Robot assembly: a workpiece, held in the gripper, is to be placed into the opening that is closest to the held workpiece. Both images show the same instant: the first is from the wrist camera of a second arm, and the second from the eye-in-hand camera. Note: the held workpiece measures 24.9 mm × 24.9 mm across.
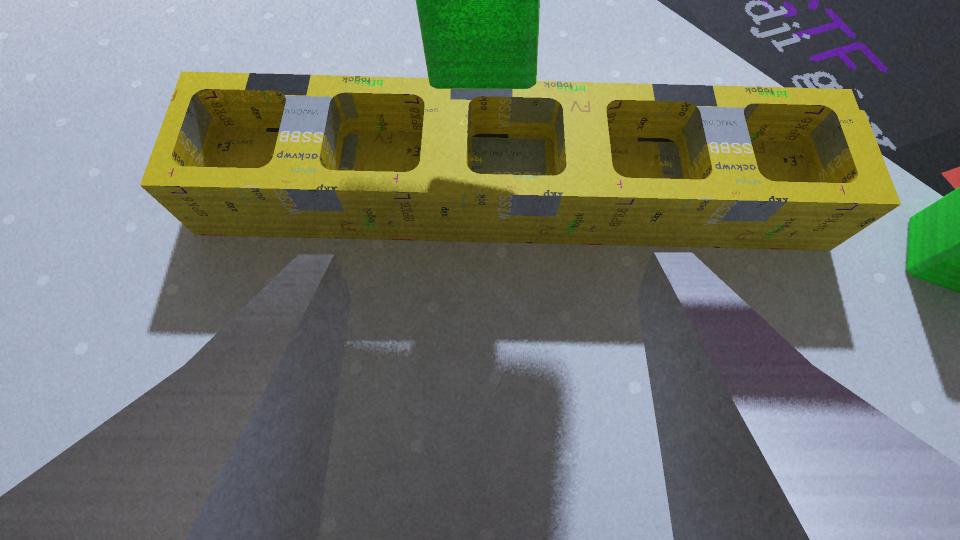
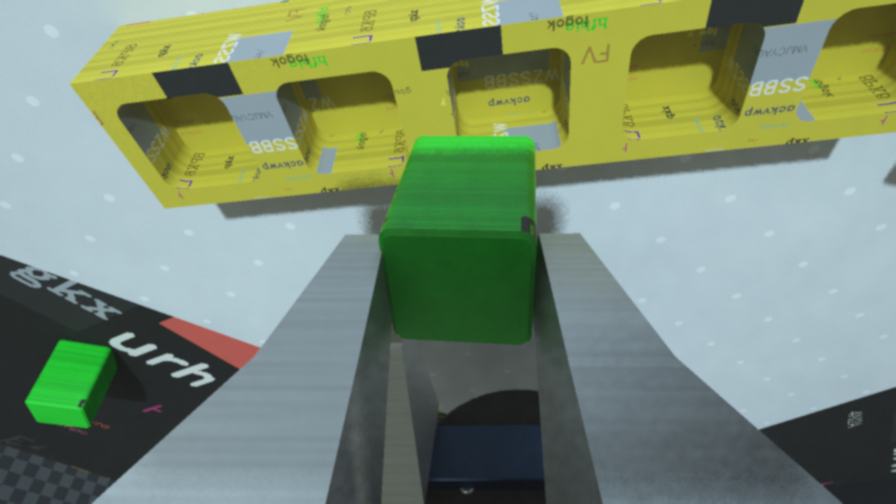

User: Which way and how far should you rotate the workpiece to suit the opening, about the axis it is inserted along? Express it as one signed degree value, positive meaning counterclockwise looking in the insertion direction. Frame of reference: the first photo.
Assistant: +4°

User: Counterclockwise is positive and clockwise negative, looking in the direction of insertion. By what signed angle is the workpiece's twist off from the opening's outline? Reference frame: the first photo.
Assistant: -4°

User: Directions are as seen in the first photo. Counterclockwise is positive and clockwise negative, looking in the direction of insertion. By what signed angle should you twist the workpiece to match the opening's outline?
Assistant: +4°

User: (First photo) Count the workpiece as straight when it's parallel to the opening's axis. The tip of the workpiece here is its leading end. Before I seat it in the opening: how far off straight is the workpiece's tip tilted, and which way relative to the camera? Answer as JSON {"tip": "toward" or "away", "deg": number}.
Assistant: {"tip": "toward", "deg": 12}

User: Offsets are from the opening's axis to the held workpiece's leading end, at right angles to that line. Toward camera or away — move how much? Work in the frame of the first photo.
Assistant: 1.1 mm away from the camera.

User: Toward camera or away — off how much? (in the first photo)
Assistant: 1.1 mm toward the camera.

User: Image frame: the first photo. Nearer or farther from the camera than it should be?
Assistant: nearer

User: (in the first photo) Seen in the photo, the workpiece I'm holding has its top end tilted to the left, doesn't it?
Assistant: Yes

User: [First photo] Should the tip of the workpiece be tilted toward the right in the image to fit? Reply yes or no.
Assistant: no

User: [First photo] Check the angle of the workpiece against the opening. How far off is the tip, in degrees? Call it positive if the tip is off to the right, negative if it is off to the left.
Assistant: +6°

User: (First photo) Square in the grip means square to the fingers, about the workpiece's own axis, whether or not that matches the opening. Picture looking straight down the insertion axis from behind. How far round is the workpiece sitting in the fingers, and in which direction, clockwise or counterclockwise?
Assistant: 2° counterclockwise

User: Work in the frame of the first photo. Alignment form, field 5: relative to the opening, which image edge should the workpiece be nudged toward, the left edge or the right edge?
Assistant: Right edge

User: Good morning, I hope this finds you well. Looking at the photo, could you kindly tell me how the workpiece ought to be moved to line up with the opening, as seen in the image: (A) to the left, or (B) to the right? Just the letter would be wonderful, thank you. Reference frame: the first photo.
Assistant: B

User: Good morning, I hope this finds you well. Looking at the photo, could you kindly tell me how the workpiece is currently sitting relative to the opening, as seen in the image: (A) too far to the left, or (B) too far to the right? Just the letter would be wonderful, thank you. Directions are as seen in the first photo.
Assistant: A
